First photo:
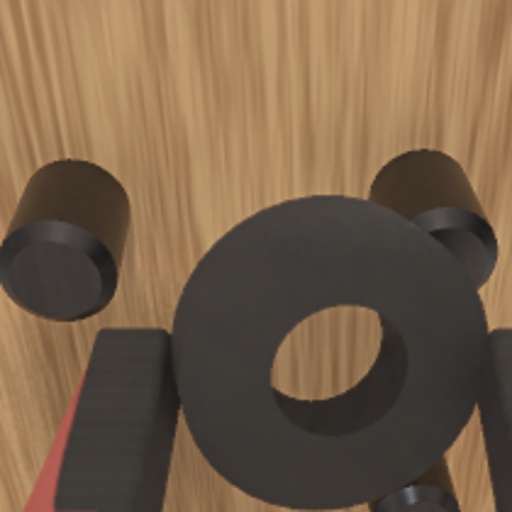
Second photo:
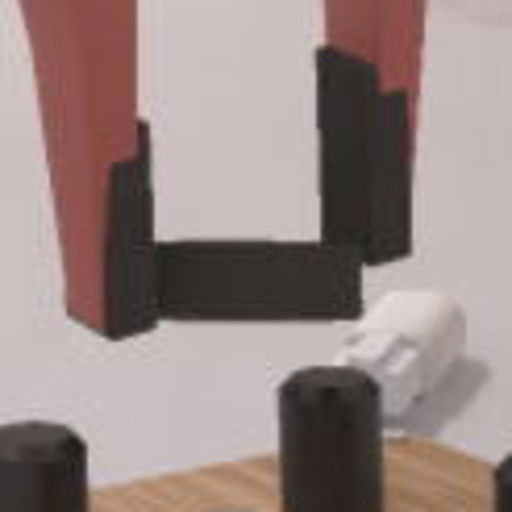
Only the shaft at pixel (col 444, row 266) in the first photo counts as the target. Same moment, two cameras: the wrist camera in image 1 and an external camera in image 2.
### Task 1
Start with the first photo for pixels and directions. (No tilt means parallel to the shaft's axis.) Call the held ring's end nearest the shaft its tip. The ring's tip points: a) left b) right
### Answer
a

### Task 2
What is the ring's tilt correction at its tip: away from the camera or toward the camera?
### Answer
The tip needs 10.7° toward the camera.

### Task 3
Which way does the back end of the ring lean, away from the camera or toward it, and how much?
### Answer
Toward the camera, 10.7 degrees.

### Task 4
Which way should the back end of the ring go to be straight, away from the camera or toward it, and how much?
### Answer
Away from the camera, 10.7 degrees.

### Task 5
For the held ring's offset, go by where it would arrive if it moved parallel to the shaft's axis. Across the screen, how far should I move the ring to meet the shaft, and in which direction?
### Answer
17 mm to the right

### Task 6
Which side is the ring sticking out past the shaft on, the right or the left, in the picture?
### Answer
left
